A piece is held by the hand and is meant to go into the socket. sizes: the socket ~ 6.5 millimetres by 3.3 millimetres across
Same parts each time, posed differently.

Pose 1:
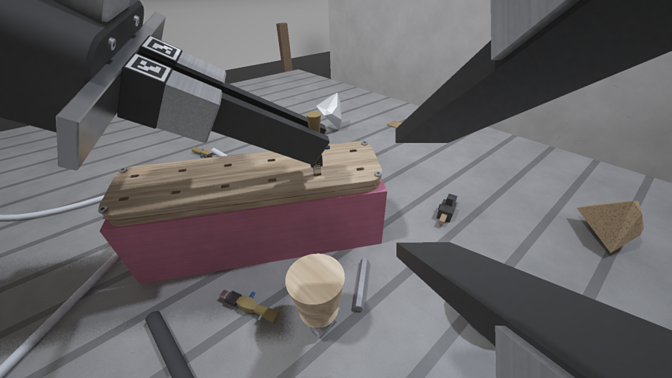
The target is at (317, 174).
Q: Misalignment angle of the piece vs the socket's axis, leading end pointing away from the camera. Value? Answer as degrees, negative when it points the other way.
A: 0.0
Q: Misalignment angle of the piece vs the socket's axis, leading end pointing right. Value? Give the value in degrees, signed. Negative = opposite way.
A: 0.0
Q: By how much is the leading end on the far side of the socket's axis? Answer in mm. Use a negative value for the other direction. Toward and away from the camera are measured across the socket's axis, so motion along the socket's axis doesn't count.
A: 0.0
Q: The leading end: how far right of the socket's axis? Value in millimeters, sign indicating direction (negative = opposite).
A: 0.0
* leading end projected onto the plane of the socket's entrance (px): (317, 174)
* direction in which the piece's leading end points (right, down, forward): [-0.01, 0.69, 0.72]
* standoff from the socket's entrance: 2.4 mm

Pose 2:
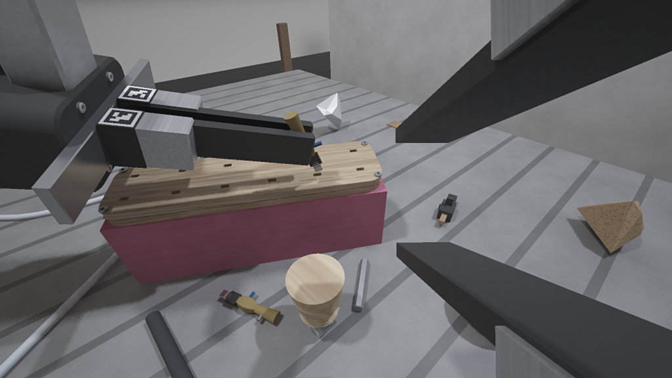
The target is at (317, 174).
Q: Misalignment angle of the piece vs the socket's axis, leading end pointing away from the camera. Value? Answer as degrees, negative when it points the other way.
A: +1.9
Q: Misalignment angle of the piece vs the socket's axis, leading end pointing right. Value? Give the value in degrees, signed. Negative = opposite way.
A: +18.4
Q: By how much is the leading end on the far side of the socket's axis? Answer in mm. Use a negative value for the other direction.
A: -4.1
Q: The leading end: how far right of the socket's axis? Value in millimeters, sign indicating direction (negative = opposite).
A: +1.8
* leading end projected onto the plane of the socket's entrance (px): (319, 177)
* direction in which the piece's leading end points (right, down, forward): [0.30, 0.62, 0.73]
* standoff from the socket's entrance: 8.4 mm

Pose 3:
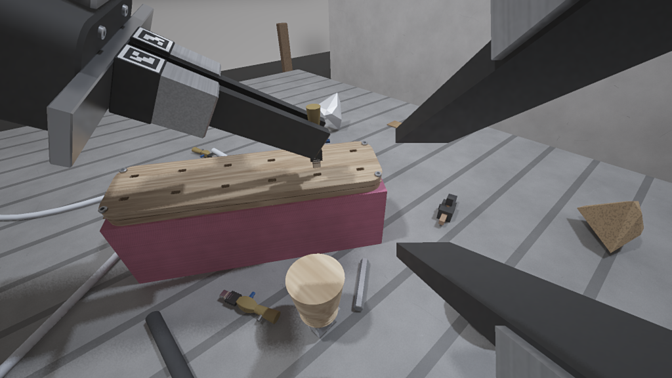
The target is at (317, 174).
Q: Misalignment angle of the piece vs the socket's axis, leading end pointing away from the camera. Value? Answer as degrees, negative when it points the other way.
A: +0.1
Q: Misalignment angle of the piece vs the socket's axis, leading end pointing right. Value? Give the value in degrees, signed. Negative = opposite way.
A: 0.0
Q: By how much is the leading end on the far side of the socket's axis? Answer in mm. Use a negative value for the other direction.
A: -0.1
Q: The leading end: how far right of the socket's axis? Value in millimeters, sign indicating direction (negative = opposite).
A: 0.0
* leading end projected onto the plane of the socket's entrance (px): (317, 174)
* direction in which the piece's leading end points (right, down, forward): [-0.01, 0.69, 0.72]
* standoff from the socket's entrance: 8.2 mm

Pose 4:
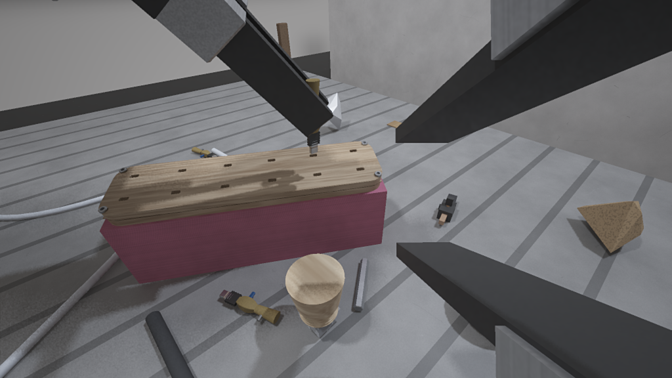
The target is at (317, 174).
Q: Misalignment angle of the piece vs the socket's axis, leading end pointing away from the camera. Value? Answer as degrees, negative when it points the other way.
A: -9.2
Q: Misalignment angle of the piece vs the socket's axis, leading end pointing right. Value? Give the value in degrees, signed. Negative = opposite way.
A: -2.7
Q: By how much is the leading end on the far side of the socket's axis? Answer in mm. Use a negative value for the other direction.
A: +0.4
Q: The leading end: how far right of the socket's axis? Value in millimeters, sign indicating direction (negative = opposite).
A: -1.6
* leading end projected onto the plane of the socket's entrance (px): (315, 174)
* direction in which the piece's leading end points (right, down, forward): [-0.04, 0.80, 0.60]
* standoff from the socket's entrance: 22.3 mm

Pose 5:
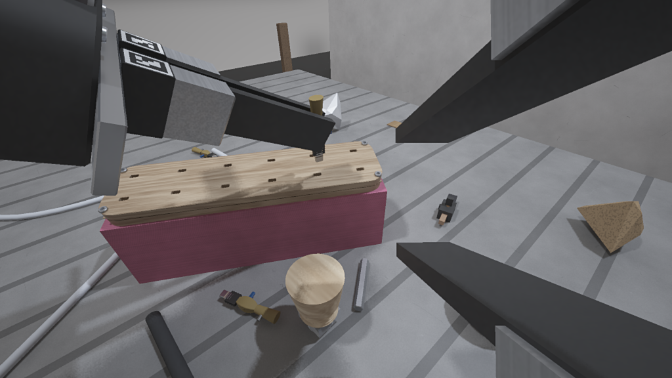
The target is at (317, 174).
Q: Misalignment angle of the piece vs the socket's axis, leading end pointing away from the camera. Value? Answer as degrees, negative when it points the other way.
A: 0.0
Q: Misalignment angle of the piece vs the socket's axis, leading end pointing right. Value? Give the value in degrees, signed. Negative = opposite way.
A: 0.0
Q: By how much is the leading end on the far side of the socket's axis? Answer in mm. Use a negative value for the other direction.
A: +0.7
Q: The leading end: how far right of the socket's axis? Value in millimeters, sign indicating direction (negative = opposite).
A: +2.1
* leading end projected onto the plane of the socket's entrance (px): (319, 173)
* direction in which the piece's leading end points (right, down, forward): [-0.01, 0.69, 0.72]
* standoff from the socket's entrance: 13.7 mm

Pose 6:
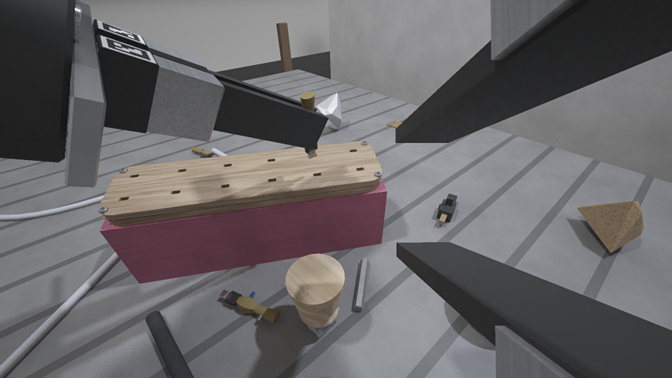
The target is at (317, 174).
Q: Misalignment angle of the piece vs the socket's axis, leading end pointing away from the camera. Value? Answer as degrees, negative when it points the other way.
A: +5.1
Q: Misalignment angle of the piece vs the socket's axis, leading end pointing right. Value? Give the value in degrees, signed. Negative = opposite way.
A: -0.2
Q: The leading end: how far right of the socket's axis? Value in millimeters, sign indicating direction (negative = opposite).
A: -3.3
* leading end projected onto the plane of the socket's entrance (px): (313, 174)
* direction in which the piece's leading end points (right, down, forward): [-0.02, 0.62, 0.78]
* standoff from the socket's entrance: 18.3 mm

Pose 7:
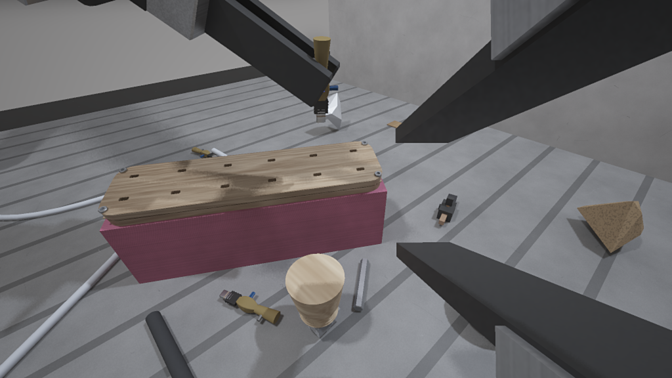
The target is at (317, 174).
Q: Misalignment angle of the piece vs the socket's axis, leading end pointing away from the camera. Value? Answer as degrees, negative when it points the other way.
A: +0.4
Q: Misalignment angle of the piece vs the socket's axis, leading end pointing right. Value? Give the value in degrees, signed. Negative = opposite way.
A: -2.5
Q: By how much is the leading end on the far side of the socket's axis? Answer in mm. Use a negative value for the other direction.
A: +0.7
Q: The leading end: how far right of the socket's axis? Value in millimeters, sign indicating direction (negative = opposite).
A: +4.5
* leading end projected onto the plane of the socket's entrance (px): (322, 173)
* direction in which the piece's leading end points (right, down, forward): [-0.05, 0.69, 0.72]
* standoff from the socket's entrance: 48.1 mm

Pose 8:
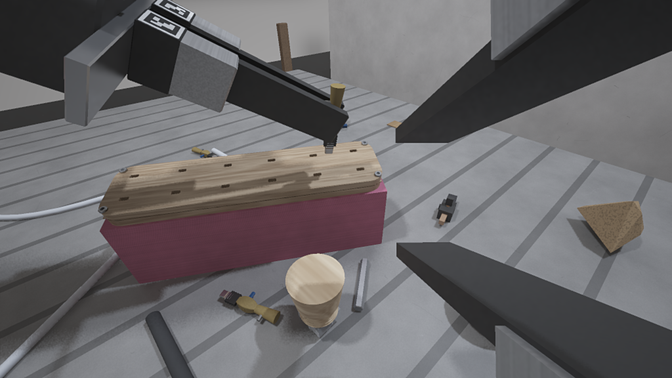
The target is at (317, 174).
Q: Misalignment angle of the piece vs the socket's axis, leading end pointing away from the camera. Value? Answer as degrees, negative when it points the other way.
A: -2.1
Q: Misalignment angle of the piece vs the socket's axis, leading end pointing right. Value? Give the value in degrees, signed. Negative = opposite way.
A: -7.5
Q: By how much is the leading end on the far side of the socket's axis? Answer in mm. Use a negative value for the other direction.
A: +1.8
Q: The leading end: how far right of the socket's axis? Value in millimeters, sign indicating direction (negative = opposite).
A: +9.4
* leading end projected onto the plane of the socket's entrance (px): (328, 172)
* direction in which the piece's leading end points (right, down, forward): [-0.14, 0.71, 0.69]
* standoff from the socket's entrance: 20.3 mm
